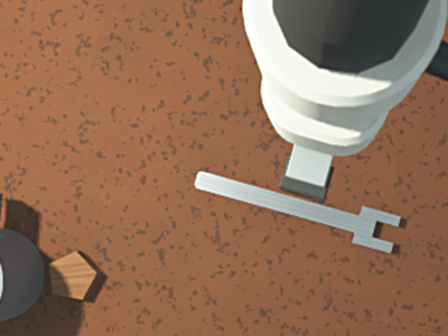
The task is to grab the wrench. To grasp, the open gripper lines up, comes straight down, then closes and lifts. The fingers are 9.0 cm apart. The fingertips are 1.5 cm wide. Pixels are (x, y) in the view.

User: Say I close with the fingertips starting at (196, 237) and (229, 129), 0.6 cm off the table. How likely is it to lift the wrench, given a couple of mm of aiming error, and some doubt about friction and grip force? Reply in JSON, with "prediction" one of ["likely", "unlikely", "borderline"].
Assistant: {"prediction": "borderline"}
